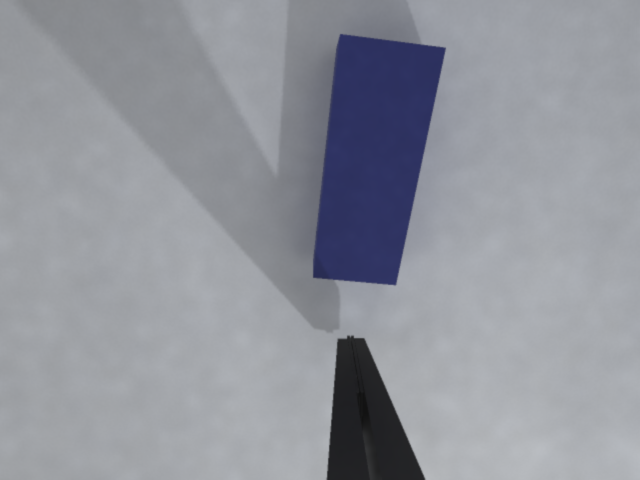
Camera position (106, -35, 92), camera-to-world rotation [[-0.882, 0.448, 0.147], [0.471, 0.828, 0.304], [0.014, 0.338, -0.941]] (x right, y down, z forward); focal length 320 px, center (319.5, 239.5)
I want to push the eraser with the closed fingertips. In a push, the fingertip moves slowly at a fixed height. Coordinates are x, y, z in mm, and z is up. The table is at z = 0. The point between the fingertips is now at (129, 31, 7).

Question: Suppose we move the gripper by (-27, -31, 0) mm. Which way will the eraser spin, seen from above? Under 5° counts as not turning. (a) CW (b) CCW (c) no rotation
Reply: b
